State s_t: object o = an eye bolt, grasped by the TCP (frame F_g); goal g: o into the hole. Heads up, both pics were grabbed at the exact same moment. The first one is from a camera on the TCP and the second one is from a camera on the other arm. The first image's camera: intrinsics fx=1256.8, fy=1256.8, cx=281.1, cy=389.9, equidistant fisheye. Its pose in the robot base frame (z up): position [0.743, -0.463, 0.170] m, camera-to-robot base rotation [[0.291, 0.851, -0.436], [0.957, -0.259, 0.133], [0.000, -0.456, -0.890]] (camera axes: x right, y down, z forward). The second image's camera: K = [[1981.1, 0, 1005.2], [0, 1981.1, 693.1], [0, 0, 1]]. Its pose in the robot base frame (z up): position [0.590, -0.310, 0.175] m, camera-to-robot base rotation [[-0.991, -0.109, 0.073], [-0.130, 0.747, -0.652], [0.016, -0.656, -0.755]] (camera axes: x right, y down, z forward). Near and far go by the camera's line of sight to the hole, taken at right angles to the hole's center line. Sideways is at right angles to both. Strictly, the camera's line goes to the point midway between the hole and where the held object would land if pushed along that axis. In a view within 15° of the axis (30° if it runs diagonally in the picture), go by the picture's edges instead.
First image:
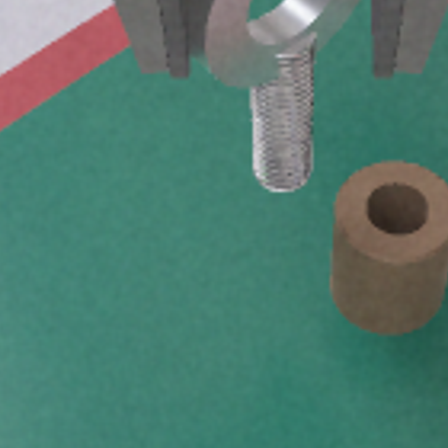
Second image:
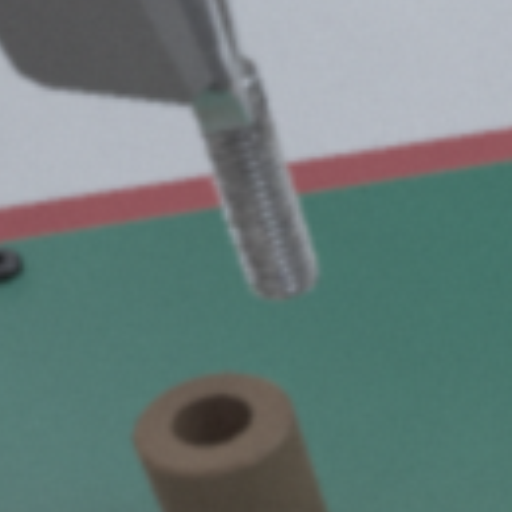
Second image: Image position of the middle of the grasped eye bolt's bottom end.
(284, 281)
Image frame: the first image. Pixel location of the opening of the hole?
(397, 208)
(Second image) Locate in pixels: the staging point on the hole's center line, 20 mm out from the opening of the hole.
(139, 226)
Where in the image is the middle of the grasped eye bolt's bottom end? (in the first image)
(282, 170)
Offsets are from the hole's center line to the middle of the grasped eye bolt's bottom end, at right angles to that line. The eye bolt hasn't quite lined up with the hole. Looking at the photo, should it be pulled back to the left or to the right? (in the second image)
It should be pulled back to the left.
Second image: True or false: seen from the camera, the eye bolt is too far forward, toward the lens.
False
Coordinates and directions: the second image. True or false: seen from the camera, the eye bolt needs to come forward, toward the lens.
True
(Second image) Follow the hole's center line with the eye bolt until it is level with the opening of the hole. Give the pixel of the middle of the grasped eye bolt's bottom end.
(303, 339)
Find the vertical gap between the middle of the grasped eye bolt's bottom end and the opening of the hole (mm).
6.4
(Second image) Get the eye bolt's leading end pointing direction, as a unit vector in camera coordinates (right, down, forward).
[-0.02, 0.66, 0.75]
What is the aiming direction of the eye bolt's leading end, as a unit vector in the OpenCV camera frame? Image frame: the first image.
[0.00, 0.46, 0.89]
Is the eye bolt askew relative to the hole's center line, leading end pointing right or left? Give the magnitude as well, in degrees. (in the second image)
0°
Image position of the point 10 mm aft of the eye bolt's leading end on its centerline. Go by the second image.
(253, 183)
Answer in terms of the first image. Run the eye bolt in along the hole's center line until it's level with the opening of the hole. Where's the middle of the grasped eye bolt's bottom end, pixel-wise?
(282, 206)
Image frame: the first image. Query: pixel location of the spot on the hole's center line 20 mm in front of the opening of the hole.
(413, 85)
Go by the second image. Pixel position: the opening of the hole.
(212, 420)
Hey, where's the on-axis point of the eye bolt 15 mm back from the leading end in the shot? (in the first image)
(282, 72)
